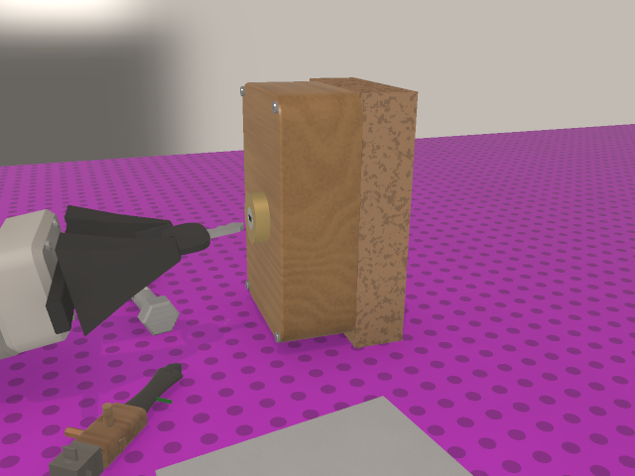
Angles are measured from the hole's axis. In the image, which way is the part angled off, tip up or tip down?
Tip up
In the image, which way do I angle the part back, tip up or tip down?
Tip down
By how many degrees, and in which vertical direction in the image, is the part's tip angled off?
7° up
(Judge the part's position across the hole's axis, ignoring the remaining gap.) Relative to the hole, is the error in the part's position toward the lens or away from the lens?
Toward the lens
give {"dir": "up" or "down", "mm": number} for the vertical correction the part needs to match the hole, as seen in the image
{"dir": "up", "mm": 3.2}
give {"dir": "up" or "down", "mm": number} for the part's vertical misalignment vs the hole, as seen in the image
{"dir": "down", "mm": 3.2}
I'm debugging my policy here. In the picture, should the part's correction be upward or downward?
Upward
